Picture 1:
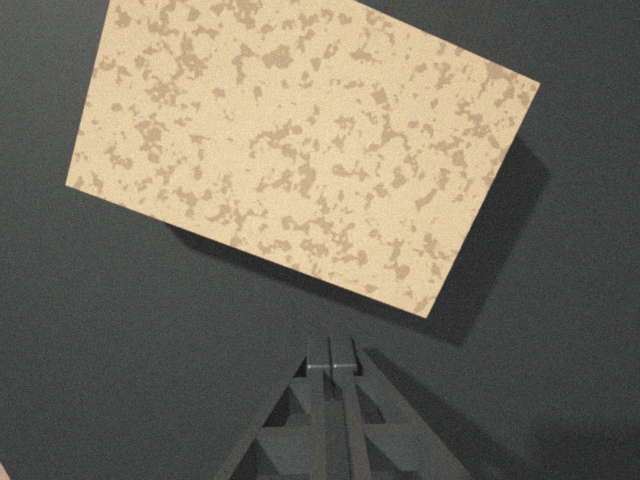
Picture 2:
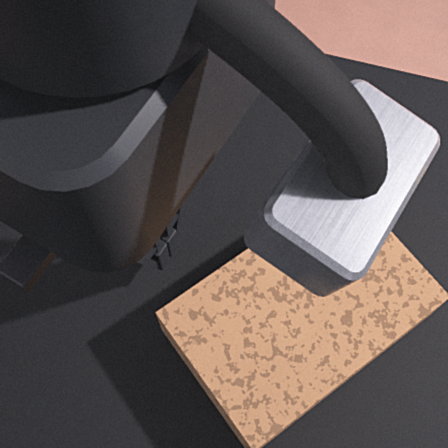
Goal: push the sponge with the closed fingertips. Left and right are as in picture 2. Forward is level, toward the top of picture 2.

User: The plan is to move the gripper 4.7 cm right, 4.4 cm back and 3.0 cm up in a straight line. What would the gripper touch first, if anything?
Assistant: The sponge
